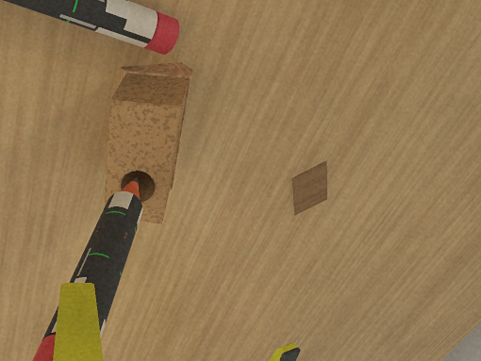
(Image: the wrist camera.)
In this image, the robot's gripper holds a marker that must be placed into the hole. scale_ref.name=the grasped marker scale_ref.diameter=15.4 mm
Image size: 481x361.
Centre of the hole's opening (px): (137, 187)
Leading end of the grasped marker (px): (136, 179)
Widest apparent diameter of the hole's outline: 35 px
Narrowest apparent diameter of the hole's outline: 31 px
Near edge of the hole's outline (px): (142, 172)
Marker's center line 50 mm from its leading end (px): (114, 233)
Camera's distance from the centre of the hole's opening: 22.9 cm
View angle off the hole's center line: 29°
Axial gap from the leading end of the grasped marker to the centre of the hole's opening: 4.1 mm
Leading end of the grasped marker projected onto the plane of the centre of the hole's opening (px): (137, 175)
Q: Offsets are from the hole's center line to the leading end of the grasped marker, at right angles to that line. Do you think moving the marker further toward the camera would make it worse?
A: Yes
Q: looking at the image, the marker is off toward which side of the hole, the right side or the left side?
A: the left side
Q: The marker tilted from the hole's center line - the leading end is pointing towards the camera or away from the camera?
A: Away
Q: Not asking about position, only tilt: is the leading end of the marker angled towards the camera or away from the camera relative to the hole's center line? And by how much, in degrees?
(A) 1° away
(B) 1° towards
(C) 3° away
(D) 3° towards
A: C
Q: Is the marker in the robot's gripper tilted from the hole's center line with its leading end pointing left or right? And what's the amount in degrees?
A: Right, 1°
